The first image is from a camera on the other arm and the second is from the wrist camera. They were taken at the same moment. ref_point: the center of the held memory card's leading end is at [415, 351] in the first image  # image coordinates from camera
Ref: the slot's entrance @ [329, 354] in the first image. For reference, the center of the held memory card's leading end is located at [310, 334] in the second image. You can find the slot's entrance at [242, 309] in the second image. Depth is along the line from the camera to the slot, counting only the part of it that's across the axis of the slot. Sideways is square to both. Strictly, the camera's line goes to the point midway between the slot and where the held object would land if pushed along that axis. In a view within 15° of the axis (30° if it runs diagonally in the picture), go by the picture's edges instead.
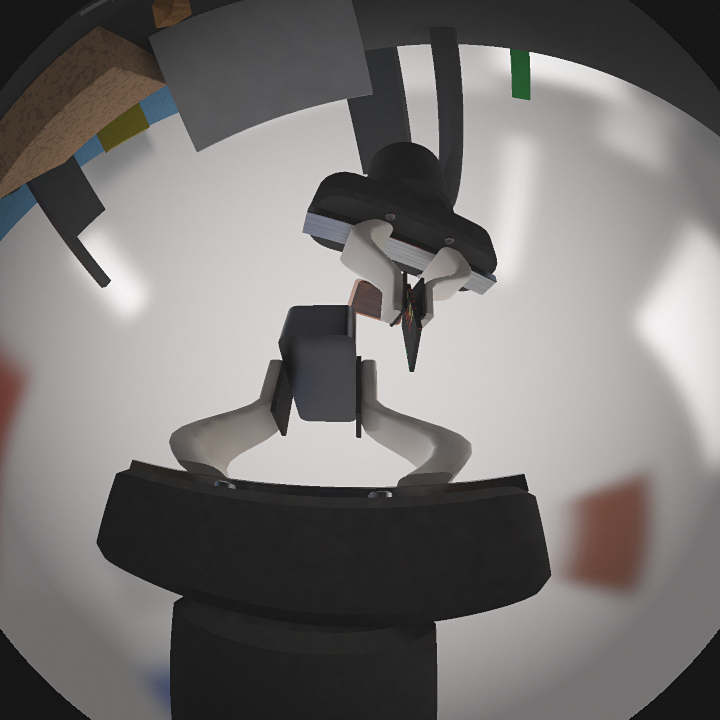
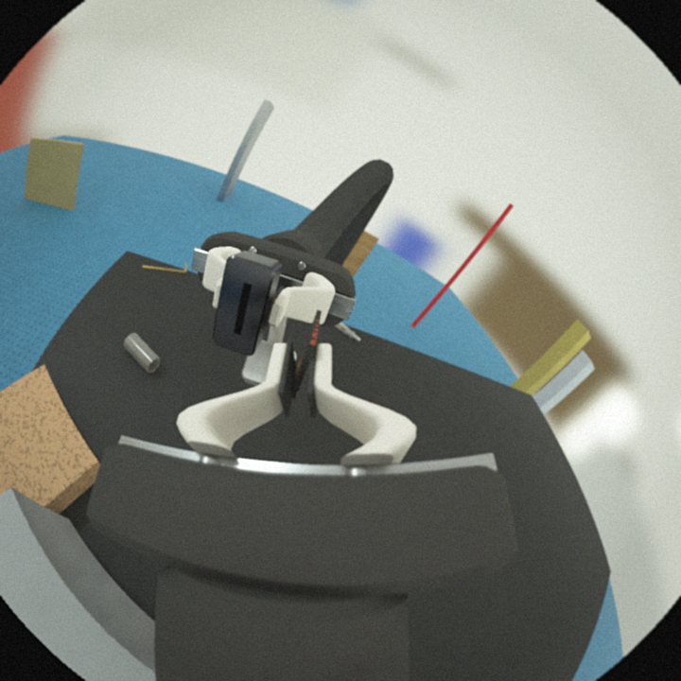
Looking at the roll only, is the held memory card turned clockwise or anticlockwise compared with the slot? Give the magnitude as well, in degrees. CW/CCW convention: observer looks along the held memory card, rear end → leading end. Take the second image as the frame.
clockwise, 1°
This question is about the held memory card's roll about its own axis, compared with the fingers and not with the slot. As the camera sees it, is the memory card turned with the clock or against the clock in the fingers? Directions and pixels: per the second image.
with
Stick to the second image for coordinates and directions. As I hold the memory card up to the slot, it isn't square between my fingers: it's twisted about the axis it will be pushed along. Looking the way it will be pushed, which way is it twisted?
Clockwise
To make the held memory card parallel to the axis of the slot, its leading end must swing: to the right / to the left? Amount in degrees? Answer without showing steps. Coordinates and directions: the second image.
0°
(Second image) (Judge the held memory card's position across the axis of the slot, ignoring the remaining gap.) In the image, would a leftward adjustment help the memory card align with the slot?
Yes
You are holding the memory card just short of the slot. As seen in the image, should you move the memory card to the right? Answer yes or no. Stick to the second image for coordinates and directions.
No
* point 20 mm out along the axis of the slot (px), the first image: [333, 321]
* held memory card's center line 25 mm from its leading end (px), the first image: [407, 313]
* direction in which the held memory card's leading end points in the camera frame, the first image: [0.00, 0.71, -0.70]
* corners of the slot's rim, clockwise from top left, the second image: [244, 282], [252, 284], [240, 335], [233, 333]
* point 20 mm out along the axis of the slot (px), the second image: [225, 327]
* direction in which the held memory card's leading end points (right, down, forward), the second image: [0.00, -0.44, 0.90]
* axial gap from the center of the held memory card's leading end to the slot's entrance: 1.5 mm
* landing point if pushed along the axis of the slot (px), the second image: [311, 332]
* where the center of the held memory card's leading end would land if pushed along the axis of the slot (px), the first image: [416, 354]
